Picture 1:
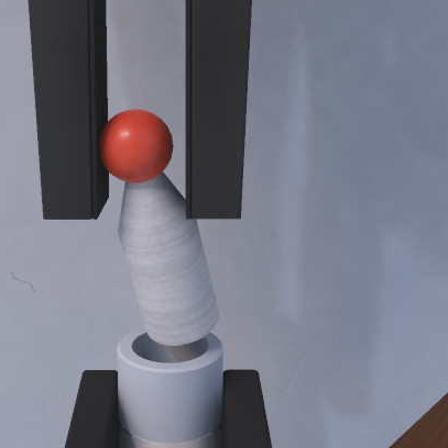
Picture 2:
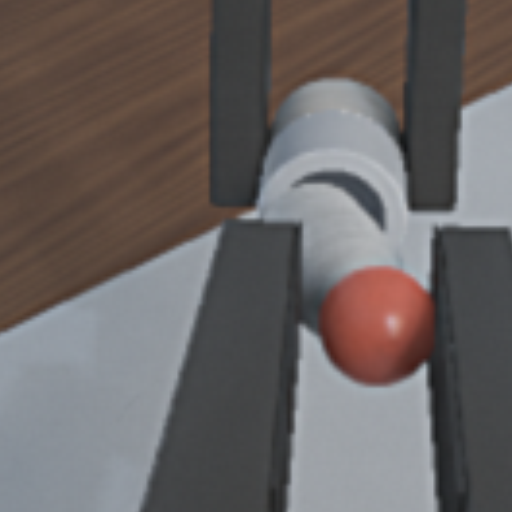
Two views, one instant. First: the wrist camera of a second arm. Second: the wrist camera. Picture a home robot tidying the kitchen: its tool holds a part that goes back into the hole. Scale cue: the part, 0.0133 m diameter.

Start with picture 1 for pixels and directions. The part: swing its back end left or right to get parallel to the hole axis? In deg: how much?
right, 12.7°

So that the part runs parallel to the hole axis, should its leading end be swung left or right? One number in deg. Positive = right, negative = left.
-12.7

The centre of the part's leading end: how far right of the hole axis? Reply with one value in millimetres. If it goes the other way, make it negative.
2

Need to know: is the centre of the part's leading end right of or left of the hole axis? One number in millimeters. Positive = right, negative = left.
2

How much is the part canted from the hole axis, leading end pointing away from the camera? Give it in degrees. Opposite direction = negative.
13.0

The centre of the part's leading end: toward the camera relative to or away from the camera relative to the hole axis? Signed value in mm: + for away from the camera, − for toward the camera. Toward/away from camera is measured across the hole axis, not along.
0
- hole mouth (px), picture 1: [170, 344]
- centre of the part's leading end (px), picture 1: [183, 322]
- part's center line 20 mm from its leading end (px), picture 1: [157, 225]
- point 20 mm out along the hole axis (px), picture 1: [169, 236]
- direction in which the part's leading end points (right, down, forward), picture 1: [0.22, 0.92, 0.33]
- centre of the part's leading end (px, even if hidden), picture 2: [312, 235]
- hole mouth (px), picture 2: [332, 219]
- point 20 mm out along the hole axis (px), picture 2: [328, 301]
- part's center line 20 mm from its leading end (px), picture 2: [346, 282]
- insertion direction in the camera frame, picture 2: [-0.01, -0.37, 0.93]
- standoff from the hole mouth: 4 mm
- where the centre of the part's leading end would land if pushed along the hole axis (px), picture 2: [313, 219]
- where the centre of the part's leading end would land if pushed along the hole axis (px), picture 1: [183, 344]

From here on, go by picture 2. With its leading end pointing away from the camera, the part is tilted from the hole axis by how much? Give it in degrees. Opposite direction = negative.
13.5

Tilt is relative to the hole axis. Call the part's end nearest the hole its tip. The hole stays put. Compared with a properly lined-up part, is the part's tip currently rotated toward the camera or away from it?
The tip is rotated 13.5° away from the camera.
